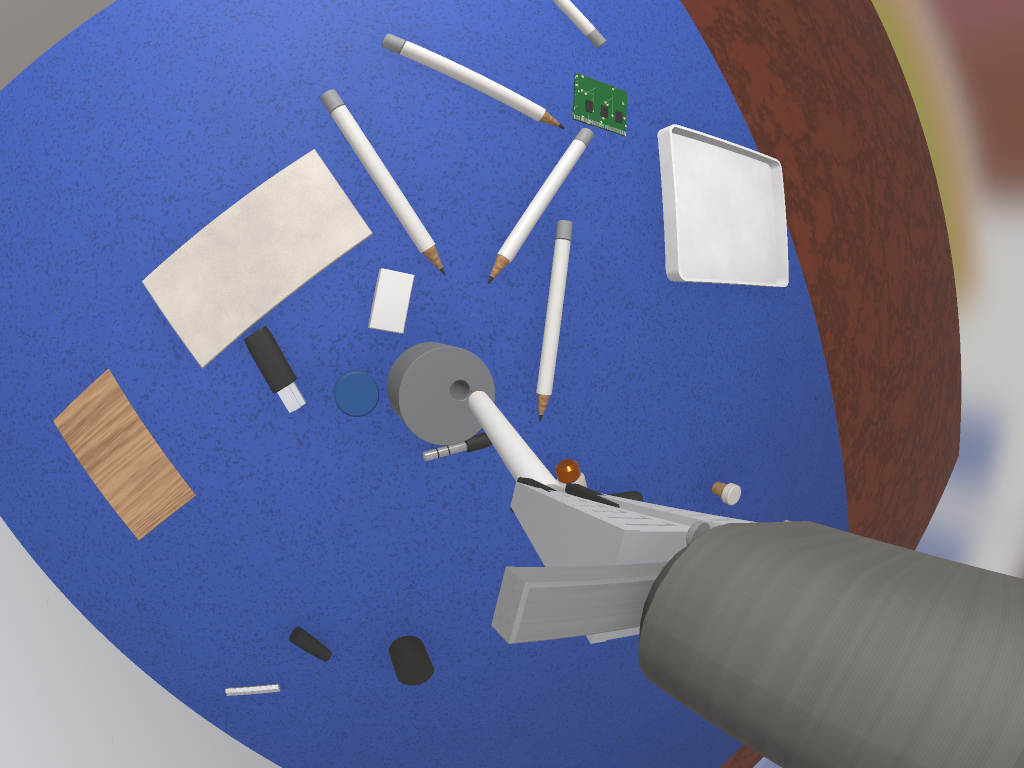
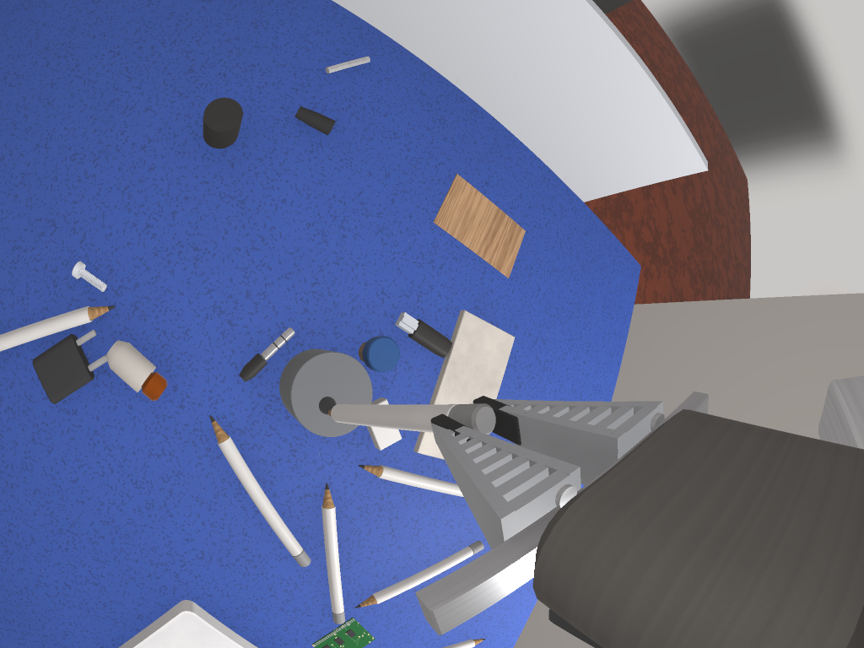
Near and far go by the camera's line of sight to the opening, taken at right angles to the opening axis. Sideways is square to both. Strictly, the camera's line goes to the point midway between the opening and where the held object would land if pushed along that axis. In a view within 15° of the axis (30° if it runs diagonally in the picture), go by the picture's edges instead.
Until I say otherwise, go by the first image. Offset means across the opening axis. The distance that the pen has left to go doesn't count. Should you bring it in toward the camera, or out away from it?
In toward the camera
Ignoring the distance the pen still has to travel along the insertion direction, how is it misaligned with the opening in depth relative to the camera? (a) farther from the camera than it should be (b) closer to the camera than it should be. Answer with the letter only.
a
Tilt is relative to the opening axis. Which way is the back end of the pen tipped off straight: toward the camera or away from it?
The back end is tipped toward the camera.
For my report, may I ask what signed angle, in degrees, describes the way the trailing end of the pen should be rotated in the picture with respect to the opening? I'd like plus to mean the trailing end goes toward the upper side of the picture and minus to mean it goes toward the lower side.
+9°
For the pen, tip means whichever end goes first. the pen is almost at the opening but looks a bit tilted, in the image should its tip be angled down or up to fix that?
its tip should be angled down.
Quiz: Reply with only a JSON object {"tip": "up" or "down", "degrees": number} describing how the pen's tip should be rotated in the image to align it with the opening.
{"tip": "down", "degrees": 9}
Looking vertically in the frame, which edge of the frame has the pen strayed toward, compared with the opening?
The top edge
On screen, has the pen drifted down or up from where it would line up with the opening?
Up
